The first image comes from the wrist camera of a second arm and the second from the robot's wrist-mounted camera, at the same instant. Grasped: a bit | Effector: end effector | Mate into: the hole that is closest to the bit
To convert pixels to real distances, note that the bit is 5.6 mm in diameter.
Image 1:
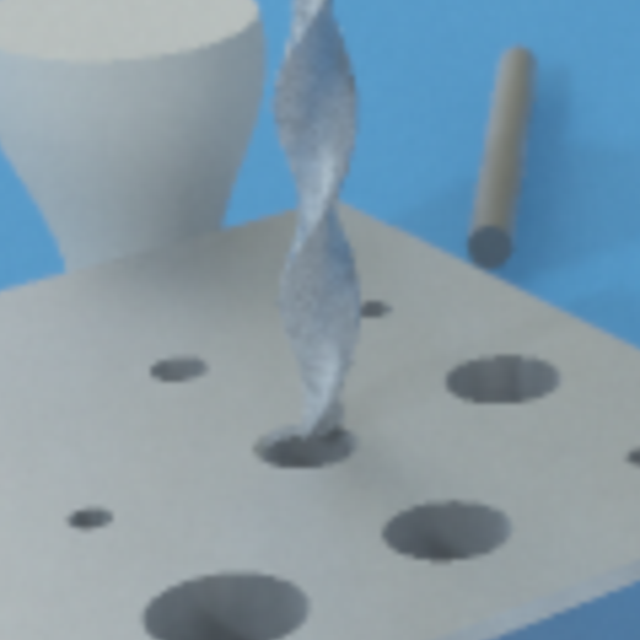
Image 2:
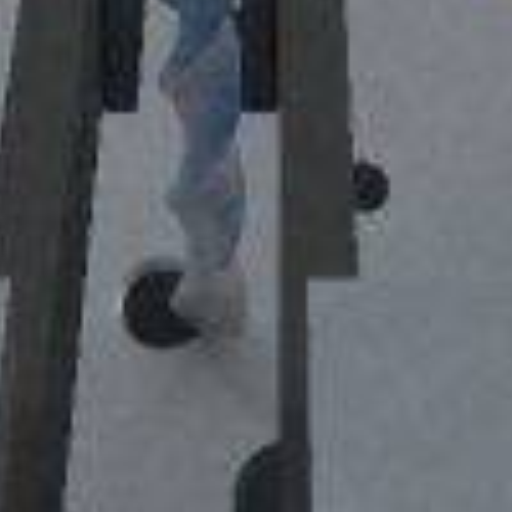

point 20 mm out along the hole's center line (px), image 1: [282, 171]
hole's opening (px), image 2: [164, 302]
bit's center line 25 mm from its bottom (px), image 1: [314, 78]
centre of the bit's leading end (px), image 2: [208, 315]
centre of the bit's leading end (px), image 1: [322, 422]
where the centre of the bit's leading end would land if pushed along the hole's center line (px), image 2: [208, 317]
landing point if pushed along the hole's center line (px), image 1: [322, 425]
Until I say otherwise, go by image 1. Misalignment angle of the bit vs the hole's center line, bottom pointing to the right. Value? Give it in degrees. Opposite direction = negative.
-3
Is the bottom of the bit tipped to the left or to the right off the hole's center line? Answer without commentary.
left
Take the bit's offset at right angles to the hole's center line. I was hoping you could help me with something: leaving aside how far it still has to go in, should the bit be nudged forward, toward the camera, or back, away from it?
forward
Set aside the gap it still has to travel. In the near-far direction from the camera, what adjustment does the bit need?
Move it nearer the camera.
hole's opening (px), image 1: [306, 445]
